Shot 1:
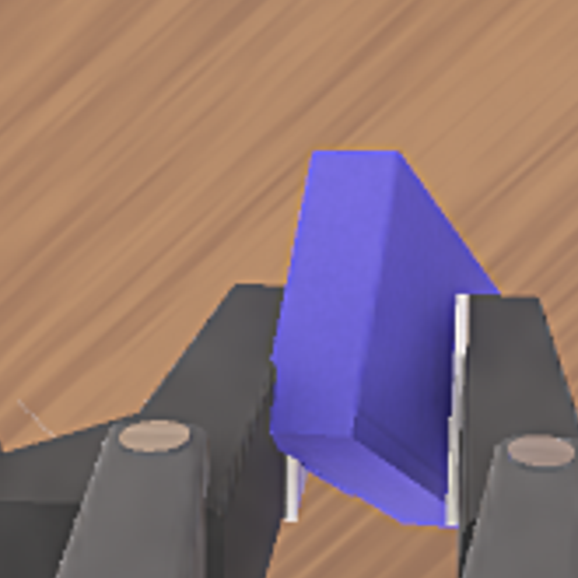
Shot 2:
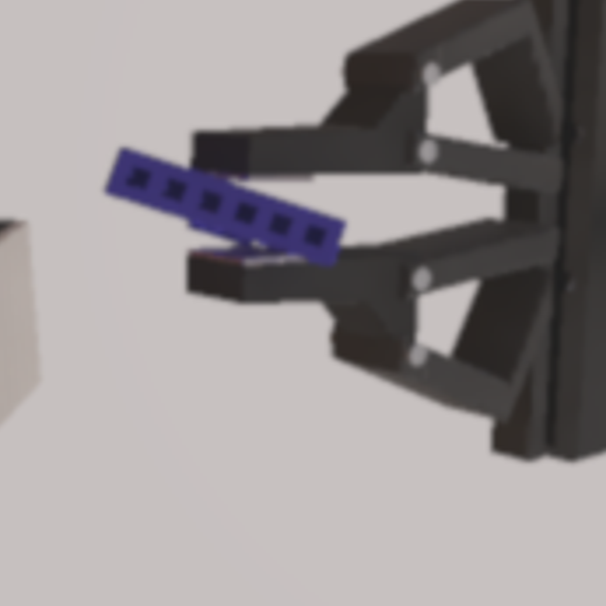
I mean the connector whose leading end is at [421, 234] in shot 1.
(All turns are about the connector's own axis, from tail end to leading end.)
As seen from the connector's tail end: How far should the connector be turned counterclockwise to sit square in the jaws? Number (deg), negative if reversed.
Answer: -17
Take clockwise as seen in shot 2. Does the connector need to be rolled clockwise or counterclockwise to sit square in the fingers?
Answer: Counterclockwise
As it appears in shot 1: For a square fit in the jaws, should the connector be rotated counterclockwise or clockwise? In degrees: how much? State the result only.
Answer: 17° clockwise
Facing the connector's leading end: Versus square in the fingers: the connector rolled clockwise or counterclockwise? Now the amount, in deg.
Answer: 17° clockwise
